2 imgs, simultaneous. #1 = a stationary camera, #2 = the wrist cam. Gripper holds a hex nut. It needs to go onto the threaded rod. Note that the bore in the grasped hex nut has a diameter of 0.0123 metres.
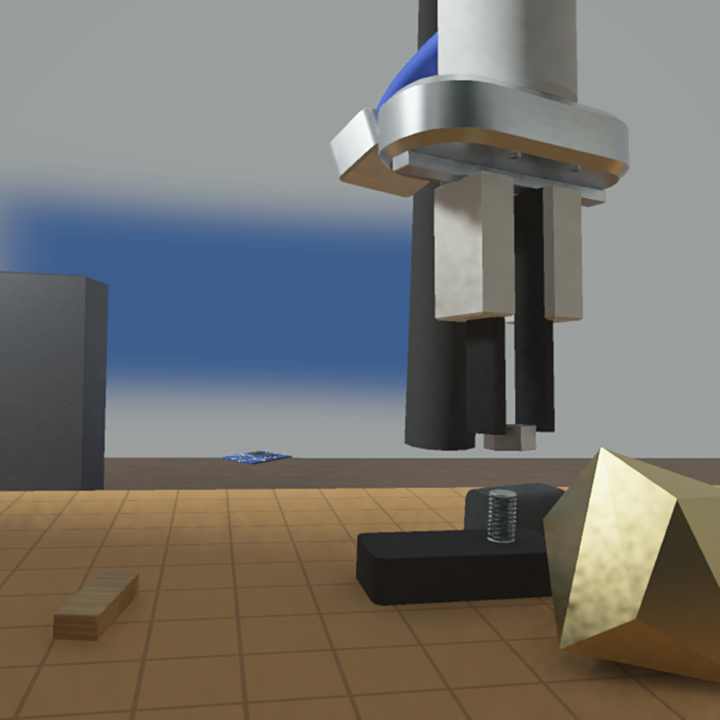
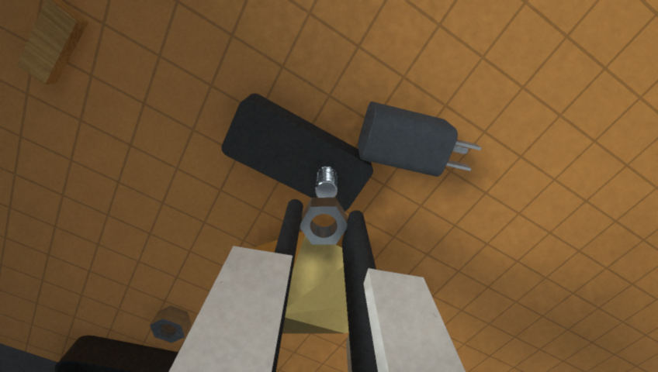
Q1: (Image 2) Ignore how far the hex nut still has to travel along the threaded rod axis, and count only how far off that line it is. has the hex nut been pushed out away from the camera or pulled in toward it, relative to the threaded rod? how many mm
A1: pushed out away from the camera, 2.9 mm
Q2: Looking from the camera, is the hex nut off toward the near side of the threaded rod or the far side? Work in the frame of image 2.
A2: Far side
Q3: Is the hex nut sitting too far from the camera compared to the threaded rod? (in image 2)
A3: Yes
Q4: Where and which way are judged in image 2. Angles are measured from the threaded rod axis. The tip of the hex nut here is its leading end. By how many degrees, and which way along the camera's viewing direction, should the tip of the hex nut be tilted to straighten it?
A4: 5° toward the camera
